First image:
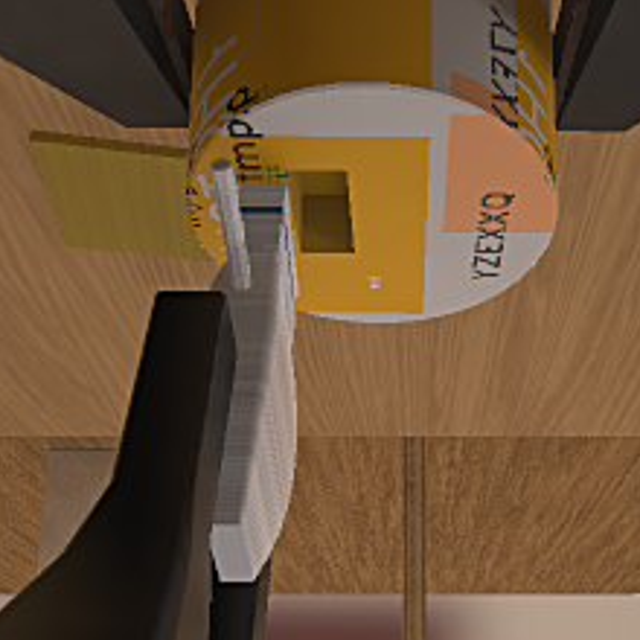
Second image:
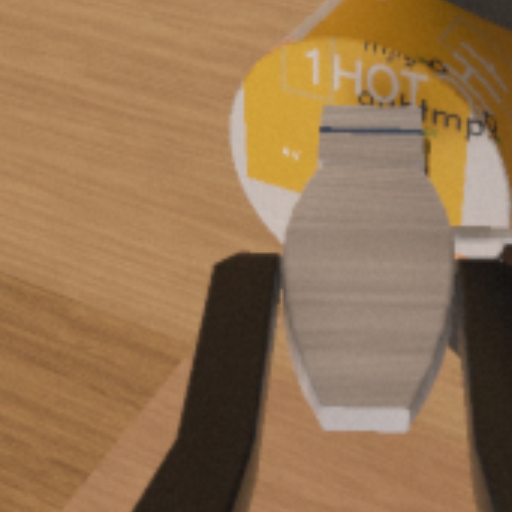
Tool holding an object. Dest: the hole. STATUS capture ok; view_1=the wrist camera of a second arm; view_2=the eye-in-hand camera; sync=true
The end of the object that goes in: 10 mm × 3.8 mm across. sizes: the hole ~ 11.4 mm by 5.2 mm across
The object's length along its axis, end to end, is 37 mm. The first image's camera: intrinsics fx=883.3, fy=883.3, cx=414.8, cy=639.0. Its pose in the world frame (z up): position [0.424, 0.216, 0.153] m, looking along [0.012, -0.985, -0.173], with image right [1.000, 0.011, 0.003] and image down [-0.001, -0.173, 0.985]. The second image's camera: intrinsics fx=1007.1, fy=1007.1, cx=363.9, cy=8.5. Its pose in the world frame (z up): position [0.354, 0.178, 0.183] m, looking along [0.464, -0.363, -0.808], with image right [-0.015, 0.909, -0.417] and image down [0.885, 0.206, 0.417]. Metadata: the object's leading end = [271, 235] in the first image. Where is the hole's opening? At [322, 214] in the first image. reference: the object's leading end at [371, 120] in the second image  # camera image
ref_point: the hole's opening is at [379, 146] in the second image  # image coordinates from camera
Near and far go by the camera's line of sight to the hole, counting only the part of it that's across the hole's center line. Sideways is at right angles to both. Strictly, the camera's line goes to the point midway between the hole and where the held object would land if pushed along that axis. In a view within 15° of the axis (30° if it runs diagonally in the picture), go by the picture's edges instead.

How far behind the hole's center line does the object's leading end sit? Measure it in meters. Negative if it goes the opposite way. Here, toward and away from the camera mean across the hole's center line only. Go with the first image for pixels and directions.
0.001
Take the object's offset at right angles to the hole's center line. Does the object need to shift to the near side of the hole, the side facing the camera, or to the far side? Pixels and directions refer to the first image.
near
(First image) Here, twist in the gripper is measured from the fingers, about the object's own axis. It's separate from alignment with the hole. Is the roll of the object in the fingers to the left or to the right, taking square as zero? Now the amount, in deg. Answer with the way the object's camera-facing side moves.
0°
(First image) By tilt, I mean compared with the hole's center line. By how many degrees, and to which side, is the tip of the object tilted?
2° to the right
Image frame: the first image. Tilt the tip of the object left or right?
Left
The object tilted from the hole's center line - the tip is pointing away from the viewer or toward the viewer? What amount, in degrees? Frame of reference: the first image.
24° away
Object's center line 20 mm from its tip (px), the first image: [252, 385]
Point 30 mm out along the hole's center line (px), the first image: [315, 535]
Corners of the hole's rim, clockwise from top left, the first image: [284, 170], [347, 170], [354, 252], [300, 252]
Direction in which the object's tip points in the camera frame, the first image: [-0.02, -0.83, 0.55]
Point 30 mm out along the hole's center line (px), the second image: [230, 338]
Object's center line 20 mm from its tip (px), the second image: [368, 255]
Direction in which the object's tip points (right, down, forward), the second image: [0.02, -0.47, 0.88]
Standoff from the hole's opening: 0.002 m
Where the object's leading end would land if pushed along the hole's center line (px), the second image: [379, 110]
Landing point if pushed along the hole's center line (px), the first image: [272, 214]
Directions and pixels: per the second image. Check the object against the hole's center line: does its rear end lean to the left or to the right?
Right
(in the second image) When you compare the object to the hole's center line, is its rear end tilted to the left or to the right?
Right
